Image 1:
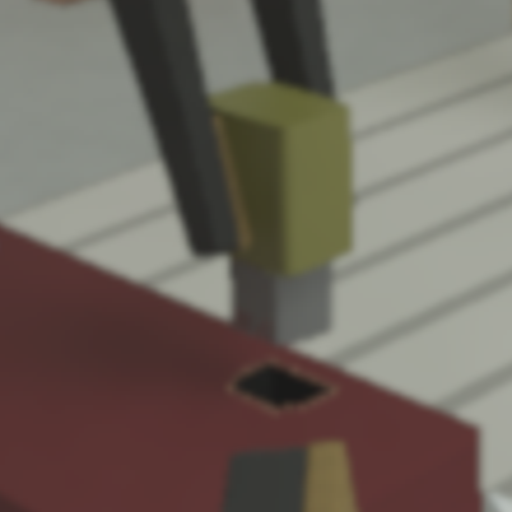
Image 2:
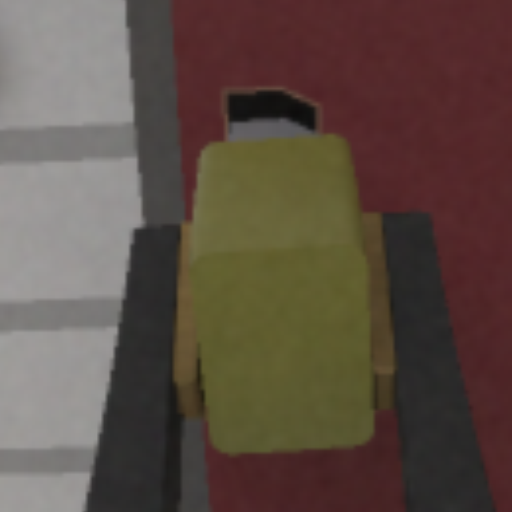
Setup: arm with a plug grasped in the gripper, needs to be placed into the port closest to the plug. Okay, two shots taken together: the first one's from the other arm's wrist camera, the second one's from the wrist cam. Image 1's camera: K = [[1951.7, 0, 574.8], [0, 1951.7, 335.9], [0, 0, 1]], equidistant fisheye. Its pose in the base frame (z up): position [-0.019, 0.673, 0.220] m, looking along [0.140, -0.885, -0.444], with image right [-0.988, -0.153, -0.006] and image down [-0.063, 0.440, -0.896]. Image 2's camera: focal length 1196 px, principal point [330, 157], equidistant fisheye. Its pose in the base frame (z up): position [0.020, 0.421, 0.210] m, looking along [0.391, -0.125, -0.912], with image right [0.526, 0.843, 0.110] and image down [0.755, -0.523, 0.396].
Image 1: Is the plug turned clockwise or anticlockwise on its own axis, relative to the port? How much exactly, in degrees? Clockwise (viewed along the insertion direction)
Anticlockwise, 2°

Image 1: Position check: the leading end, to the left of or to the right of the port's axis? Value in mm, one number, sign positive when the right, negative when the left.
+0.7

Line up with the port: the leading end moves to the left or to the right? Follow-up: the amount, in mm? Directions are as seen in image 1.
Left, 0.7 mm

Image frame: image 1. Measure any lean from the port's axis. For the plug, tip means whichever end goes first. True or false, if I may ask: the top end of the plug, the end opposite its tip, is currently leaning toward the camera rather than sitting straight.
False
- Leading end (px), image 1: [277, 327]
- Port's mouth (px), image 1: [277, 387]
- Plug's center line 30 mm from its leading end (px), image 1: [272, 155]
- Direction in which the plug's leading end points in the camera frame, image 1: [-0.03, 0.91, 0.40]
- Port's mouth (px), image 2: [273, 150]
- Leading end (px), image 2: [279, 179]
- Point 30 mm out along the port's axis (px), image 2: [292, 260]
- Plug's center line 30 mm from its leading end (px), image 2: [283, 306]
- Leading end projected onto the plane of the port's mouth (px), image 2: [273, 142]
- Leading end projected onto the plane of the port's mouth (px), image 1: [282, 389]

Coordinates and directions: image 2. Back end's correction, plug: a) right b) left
a

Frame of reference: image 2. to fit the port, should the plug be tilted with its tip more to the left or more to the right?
left
